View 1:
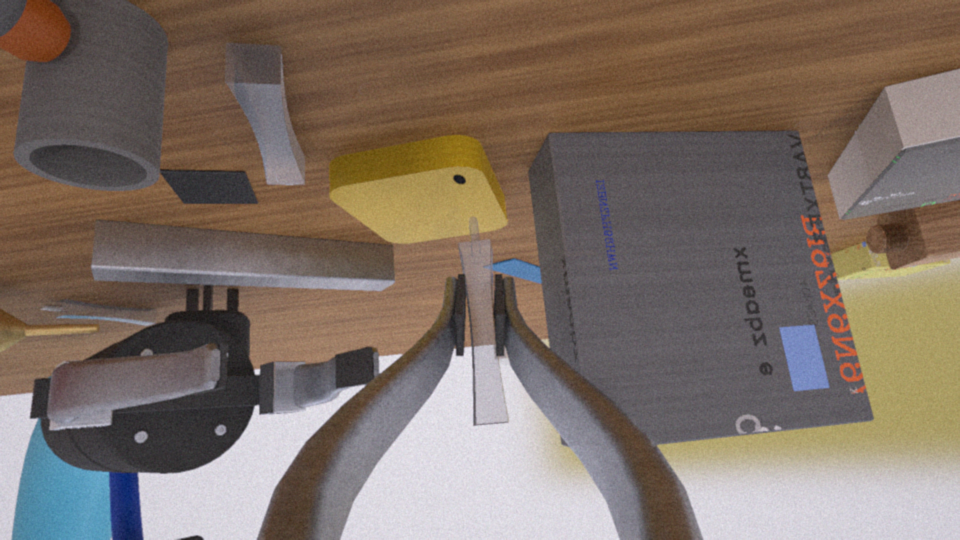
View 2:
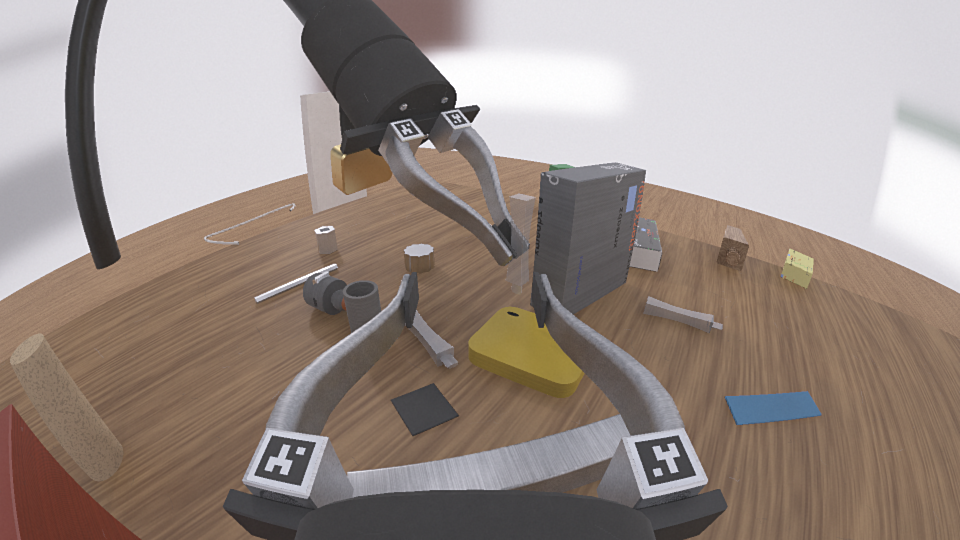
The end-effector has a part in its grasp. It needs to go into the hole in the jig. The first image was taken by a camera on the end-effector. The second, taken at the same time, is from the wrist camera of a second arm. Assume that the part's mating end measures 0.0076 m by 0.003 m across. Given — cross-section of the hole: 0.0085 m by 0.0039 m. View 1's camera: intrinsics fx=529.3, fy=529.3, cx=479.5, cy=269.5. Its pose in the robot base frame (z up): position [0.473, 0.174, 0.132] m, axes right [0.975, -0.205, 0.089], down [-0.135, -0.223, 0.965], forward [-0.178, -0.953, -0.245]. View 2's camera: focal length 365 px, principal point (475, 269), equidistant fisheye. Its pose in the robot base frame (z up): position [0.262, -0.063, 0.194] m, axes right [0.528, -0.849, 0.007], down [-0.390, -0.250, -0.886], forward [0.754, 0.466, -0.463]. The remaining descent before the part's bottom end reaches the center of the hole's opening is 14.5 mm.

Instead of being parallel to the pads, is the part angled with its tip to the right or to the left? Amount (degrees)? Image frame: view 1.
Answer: Left, 5°

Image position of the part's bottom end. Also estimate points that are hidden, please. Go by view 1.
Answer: (473, 219)

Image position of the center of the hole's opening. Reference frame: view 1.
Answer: (459, 179)

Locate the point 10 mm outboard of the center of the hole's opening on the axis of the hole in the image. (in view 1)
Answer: (462, 208)

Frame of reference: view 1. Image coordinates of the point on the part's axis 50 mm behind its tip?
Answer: (487, 379)

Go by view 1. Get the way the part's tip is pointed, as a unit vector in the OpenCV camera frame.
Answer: [-0.09, -0.97, 0.25]

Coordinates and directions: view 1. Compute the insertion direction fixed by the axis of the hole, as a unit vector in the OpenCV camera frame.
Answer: [-0.09, -0.97, 0.25]

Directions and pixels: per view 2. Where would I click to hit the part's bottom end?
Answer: (516, 292)

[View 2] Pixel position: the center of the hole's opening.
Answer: (513, 314)

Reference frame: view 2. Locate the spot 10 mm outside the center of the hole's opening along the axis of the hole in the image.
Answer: (513, 301)

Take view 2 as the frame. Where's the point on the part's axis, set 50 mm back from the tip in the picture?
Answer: (521, 217)

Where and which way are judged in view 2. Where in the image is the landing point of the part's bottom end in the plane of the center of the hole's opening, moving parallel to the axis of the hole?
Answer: (515, 311)

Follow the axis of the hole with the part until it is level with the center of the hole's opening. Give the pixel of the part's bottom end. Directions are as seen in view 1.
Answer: (469, 177)
